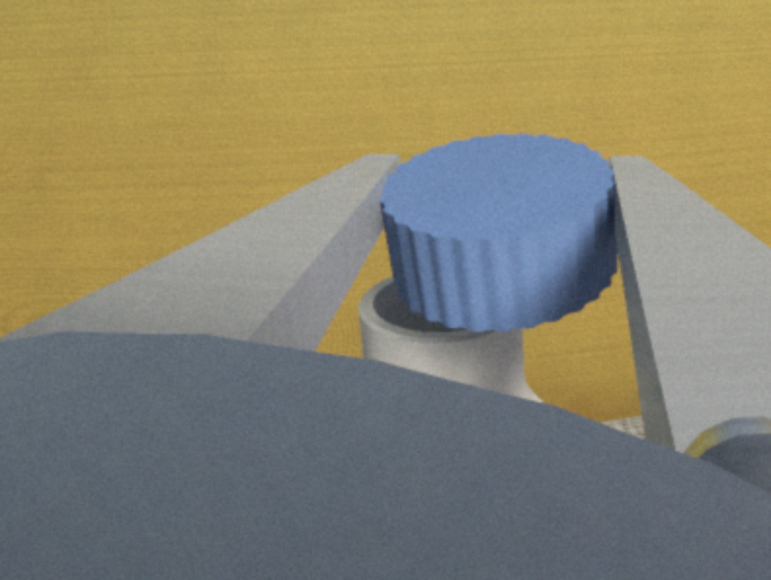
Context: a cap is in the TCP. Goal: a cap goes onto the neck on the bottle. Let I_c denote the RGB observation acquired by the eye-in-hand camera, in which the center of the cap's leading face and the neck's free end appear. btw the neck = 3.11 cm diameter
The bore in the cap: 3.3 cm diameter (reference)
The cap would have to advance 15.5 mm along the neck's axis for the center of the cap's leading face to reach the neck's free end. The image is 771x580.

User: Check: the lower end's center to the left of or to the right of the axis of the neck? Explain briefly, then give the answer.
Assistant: Lower end at (505, 265), neck at (440, 300)
Gap along the axis ≈ 15.5 mm
Pushed straight on, it lands at (507, 347)
Its miss has a component of 65.0 px right
Scale that way ≈ 5.6 px/mm
Offset = 65.0 / 5.6 = 11.6 mm
Answer: right

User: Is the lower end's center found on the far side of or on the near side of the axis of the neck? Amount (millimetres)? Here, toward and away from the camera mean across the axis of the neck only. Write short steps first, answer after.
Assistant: Lower end at (505, 265), neck at (440, 300)
Gap along the axis ≈ 15.5 mm
Pushed straight on, it lands at (507, 347)
Its miss has a component of 49.3 px to the near side
Scale that way ≈ 2.6 px/mm
Offset = 49.3 / 2.6 = 19.0 mm
Answer: 19.0 mm to the near side

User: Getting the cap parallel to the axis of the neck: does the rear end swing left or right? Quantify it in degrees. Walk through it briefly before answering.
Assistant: Lower end at (505, 265)
10 mm back along its center line: (499, 212)
If it were straight, that would be at (504, 208)
The difference has a component of 5.1 px left
At about 6.3 px/mm, that's 5.1 / 6.3 = 0.8 mm
Its rear end leans asin(0.8 / 10) = 5° that way, so its lower end points right
Answer: 5 degrees right

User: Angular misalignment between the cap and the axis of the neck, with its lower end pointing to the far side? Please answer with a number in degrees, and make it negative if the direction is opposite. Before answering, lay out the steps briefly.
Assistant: If it were straight, the cap would be seen about 66° from end-on
It's seen about 58° from end-on
Its rear end leans 66 - 58 = 8° to the near side, so its lower end points to the far side
Answer: 8
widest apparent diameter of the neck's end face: 158 px
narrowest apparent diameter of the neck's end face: 70 px
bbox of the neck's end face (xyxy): [361, 267, 519, 338]
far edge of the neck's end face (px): (441, 267)
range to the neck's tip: 17.1 cm
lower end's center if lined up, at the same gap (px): (436, 224)
